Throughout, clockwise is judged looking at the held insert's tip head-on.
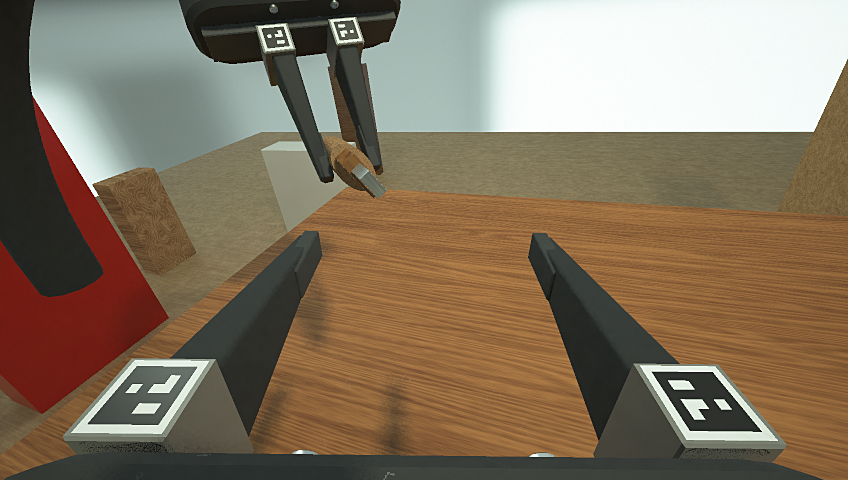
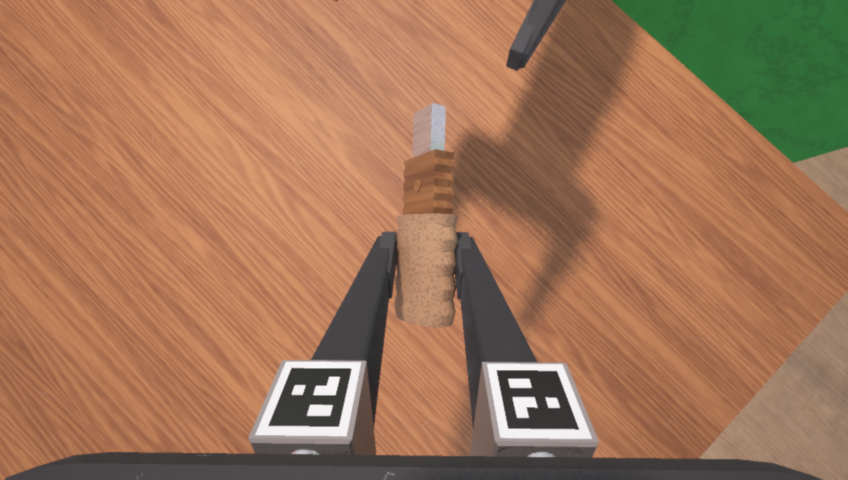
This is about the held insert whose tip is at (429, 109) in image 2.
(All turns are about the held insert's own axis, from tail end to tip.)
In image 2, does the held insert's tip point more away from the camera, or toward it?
Away
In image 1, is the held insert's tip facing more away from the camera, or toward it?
Toward
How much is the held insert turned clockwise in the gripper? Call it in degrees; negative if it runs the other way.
-31
